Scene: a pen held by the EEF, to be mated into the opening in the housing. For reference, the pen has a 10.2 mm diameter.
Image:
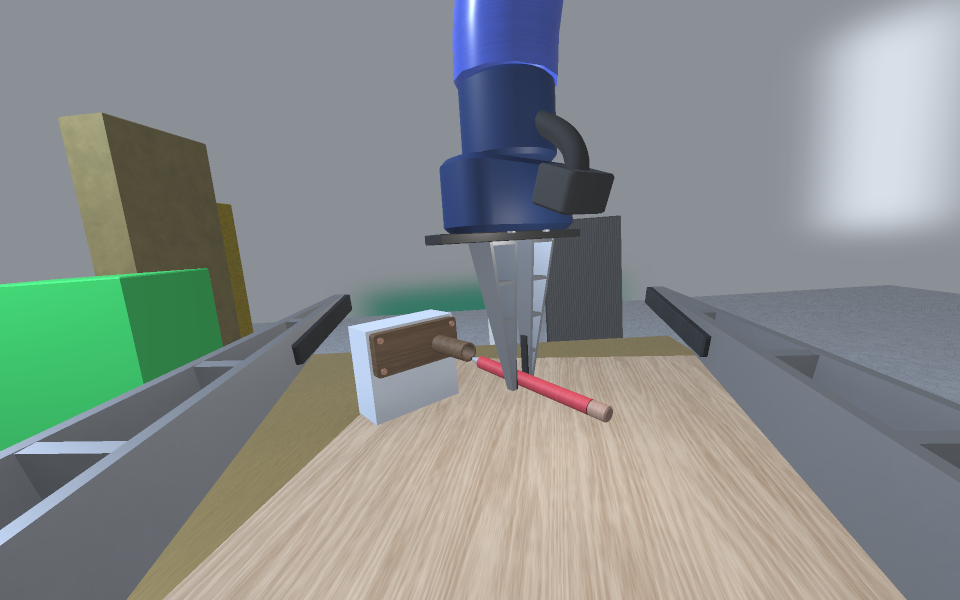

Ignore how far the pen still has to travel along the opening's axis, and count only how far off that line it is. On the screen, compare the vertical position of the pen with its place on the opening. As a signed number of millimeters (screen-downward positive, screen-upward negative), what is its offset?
+4 mm
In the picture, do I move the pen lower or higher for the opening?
Move it higher in the picture.
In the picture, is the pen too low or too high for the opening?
It's too low in the picture.
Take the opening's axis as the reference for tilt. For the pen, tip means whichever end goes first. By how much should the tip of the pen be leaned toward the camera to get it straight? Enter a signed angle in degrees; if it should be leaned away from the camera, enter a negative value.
-3.6°
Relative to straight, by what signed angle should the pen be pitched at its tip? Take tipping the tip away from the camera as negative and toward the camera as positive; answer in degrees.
-3.6°
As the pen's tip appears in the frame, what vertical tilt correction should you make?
Tip tilted down
